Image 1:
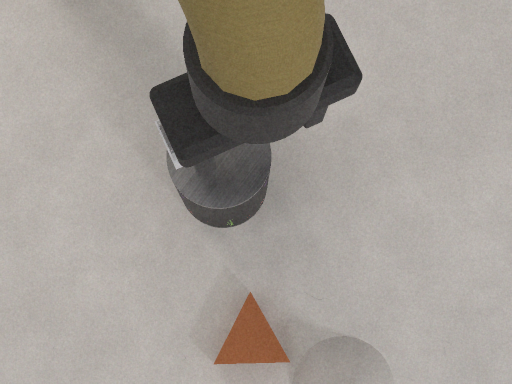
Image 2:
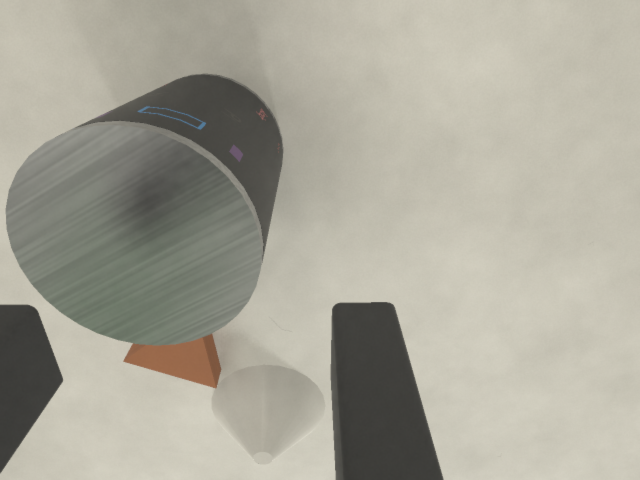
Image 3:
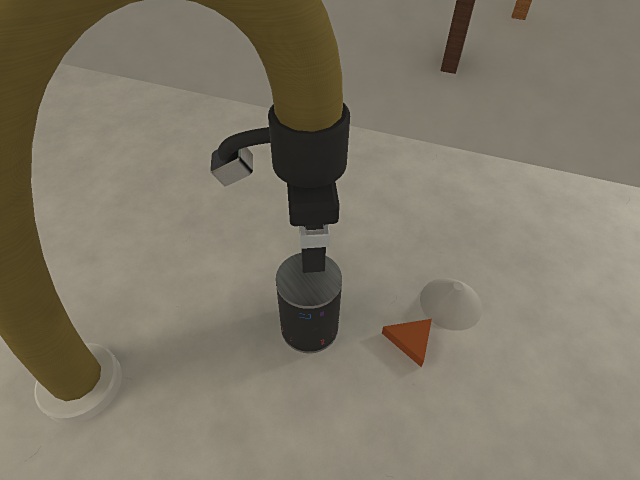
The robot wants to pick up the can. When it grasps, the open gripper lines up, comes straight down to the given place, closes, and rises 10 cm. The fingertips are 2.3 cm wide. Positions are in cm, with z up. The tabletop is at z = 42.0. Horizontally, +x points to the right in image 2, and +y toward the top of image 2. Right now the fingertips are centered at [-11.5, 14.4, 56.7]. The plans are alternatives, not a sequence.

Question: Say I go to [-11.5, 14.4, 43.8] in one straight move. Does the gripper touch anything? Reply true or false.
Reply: true

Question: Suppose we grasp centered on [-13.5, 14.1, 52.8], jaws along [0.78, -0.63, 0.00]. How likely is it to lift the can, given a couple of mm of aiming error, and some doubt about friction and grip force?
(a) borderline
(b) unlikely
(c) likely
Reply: b

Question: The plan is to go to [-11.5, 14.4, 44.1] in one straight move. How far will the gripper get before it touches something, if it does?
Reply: About 3.9 cm
